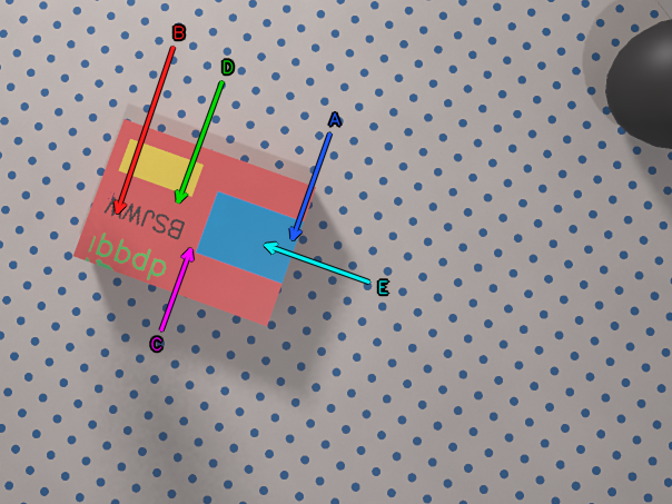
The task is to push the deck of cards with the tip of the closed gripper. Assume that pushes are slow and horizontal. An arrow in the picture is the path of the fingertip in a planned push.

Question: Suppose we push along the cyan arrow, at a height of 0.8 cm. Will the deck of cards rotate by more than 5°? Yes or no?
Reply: No
